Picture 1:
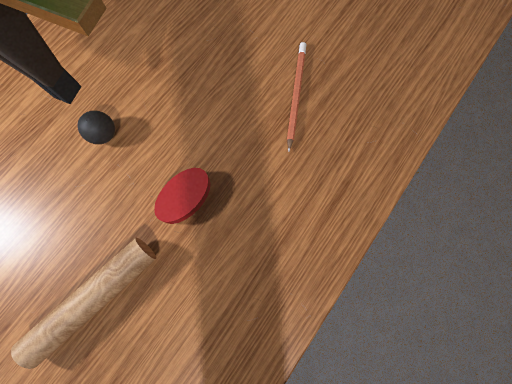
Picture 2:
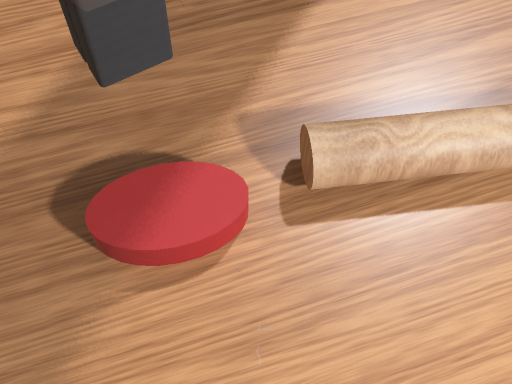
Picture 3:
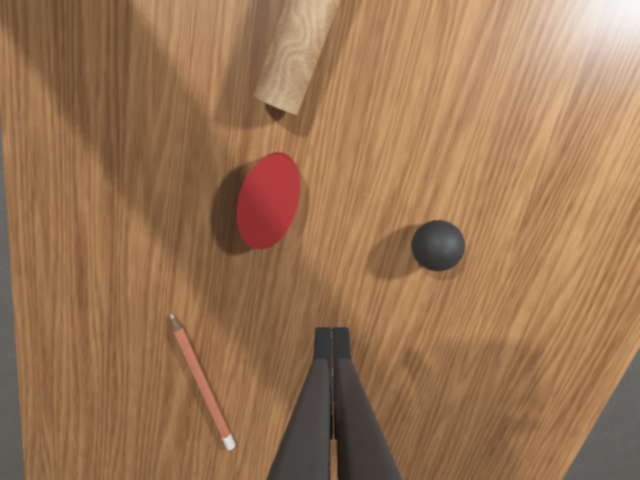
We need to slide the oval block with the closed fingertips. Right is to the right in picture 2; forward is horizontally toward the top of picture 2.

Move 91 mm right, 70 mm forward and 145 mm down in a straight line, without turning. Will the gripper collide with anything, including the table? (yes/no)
yes
